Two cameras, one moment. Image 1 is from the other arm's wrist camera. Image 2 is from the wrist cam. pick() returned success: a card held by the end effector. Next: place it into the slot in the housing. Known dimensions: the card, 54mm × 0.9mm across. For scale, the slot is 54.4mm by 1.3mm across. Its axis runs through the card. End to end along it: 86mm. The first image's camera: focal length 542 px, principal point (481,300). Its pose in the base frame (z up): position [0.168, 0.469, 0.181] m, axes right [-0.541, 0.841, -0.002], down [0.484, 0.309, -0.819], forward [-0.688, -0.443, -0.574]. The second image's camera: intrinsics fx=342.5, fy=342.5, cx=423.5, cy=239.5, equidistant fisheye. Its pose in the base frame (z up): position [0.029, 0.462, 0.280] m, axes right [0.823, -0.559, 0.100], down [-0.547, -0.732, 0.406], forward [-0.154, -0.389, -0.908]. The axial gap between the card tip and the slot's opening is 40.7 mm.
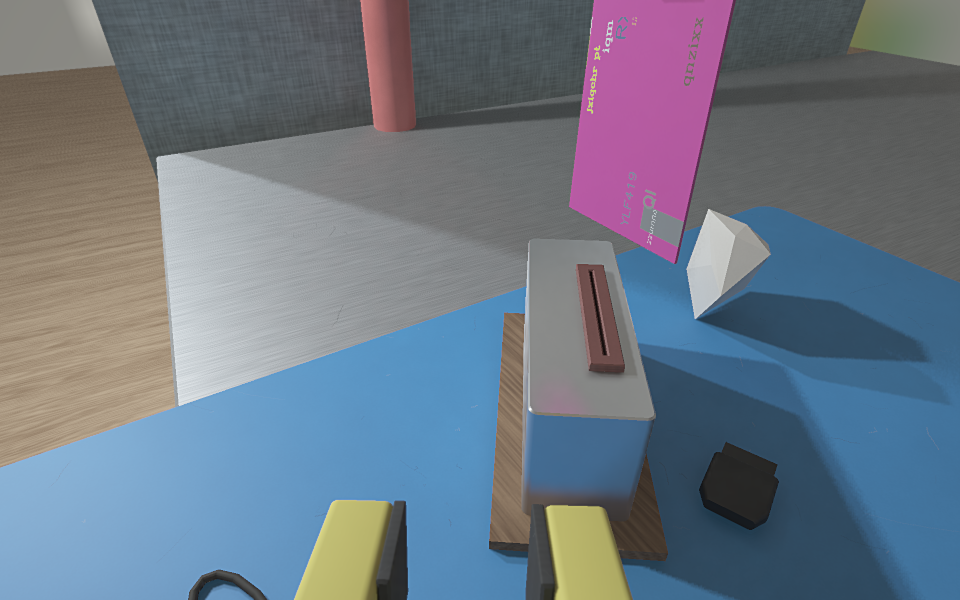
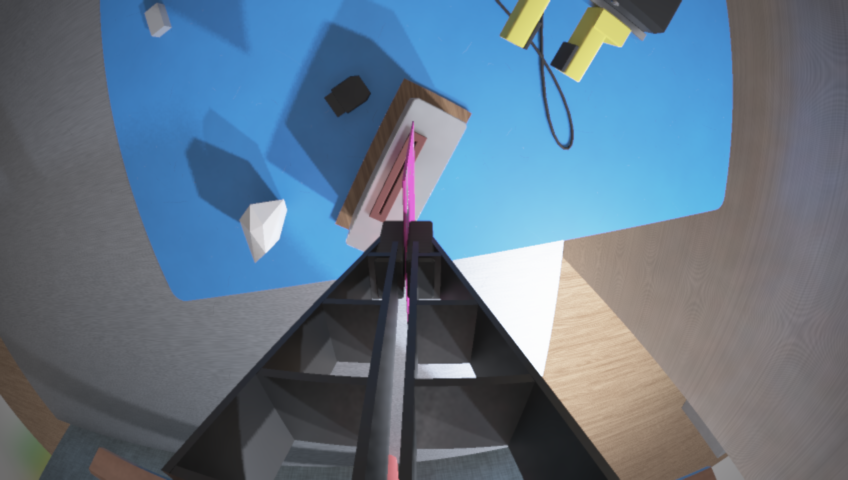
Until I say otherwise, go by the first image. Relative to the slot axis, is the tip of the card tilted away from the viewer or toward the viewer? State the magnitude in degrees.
Toward, 9°

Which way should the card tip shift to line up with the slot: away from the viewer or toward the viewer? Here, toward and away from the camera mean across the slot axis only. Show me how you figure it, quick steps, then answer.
The first image: tip at (616,232), slot at (597,307)
The second image: tip at (413,170), slot at (397,178)
Let g be the gap along the axis, d the offset away from the first image's camera, and s the offset to the right in the first image
s ≈ 2.2 mm
In the first image it looks 24.3 mm out along the axis: 0.82 g + 0.57 d = 24.3
In the second image it looks 9.2 mm across the axis (right is positive): -0.68 d - 0.73 s = 9.2
Solving: g = 40.7 mm, d = -15.9 mm
Final answer: Away

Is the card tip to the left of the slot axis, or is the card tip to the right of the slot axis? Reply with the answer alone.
Right

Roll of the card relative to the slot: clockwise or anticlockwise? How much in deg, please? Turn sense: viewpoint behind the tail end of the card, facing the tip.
Anticlockwise, 28°
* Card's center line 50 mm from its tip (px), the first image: (644,57)
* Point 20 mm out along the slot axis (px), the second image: (397,186)
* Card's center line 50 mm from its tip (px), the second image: (410,211)
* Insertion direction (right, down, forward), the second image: [-0.10, -0.41, 0.91]
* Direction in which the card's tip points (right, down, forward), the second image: [0.00, -0.51, 0.86]
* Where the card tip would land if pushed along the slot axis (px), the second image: (409,157)
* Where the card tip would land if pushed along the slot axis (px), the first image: (599,333)

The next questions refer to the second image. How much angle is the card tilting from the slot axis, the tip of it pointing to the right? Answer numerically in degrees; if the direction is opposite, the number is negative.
+6

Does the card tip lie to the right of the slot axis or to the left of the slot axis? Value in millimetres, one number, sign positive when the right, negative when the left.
+8.1

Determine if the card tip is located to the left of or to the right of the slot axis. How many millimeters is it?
Right, 8.1 mm
